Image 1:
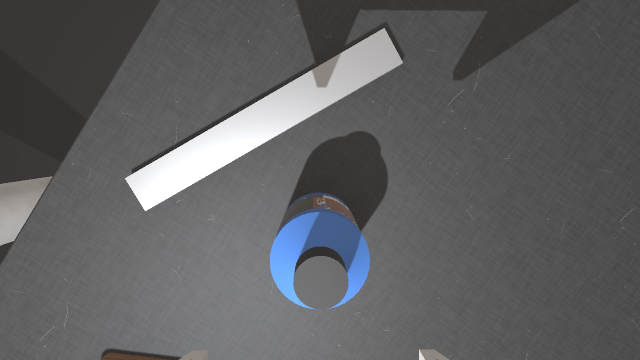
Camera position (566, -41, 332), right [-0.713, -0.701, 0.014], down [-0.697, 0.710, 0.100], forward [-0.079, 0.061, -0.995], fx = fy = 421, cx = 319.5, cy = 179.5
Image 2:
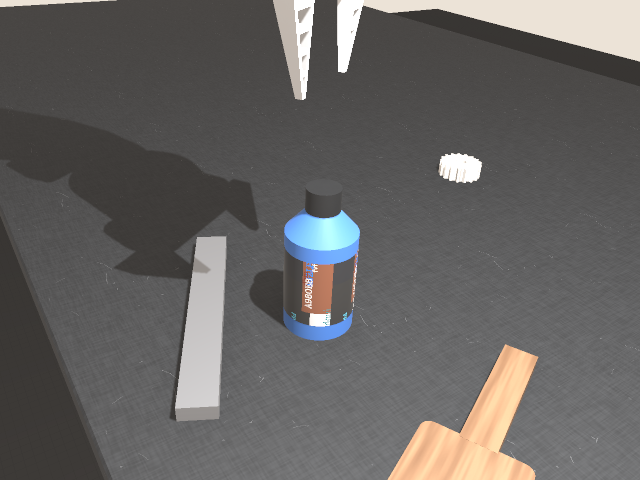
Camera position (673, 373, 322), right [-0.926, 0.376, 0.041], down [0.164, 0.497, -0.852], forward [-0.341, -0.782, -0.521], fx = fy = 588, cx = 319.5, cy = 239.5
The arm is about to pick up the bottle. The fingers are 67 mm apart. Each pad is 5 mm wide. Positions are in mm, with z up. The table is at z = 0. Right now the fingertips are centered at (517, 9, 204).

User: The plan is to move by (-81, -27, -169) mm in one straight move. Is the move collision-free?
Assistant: No

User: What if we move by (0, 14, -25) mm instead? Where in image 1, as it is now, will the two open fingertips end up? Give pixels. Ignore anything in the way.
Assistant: (199, 348) and (376, 348)

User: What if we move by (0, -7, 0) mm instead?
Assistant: (223, 343) and (434, 342)

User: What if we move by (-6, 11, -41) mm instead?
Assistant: (226, 334) and (386, 333)

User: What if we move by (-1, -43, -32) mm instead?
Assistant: (307, 239) and (479, 239)
